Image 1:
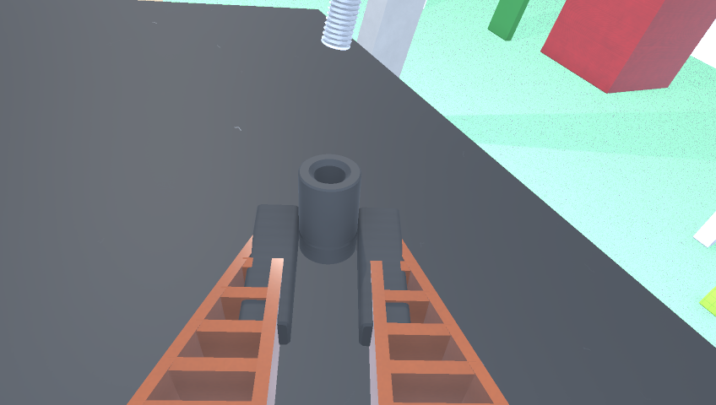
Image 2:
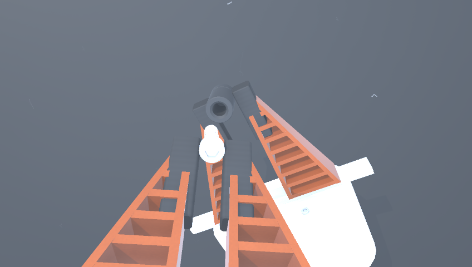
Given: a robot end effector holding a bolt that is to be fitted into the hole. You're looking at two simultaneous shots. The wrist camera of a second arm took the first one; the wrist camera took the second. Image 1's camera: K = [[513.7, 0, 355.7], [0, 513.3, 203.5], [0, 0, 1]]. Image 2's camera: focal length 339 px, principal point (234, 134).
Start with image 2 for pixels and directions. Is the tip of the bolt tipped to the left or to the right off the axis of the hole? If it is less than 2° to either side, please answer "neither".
Left

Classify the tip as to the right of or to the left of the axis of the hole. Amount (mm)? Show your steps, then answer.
Tip at (211, 131), hole at (219, 110)
Gap along the axis ≈ 29.5 mm
Pushed straight in, it lands at (218, 107)
Its miss has a component of 1.2 px to the left
Scale that way ≈ 1.93 px/mm
Offset = 1.2 / 1.93 = 0.6 mm
Answer: Left, 0.6 mm

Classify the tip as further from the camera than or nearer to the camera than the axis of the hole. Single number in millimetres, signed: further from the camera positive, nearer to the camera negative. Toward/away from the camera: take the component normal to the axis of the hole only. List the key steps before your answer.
Image 2: tip at (211, 131), hole at (219, 110)
Image 1: tip at (335, 44), hole at (329, 170)
Let g be the gap along the axis, d the offset away from image 2's camera, and s the offset to the right in image 2
s ≈ -0.6 mm
In image 2 it looks 9.8 mm out along the axis: 0.37 g + 0.93 d = 9.8
In image 1 it looks 24.7 mm out along the axis: 0.81 g - 0.43 d - 0.4 s = 24.7
Solving: g = 29.6 mm, d = -1.2 mm
Answer: -1.2

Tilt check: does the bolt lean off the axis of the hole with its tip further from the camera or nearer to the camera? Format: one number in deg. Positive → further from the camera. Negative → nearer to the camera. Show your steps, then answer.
Tip at (211, 131)
20 mm back along its center line: (211, 144)
If it were straight, that would be at (204, 152)
The difference has a component of 8.9 px nearer to the camera
At about 2.3 px/mm, that's 8.9 / 2.3 = 3.9 mm
Its back end leans asin(3.9 / 20) = 11° that way, so its tip points further from the camera
Answer: 11
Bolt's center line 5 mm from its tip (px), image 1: (341, 19)
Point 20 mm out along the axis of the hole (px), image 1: (332, 91)
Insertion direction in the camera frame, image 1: [-0.06, 0.77, 0.63]
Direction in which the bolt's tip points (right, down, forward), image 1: [-0.25, 0.80, 0.55]
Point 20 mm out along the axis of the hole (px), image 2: (214, 125)
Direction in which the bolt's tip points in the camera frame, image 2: [-0.08, -0.27, 0.96]
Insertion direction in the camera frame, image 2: [0.07, -0.42, 0.91]
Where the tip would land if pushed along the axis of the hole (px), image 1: (331, 167)

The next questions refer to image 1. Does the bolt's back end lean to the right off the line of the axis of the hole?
Yes

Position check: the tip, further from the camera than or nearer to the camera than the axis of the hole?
Further

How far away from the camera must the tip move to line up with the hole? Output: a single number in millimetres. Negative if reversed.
-1.2
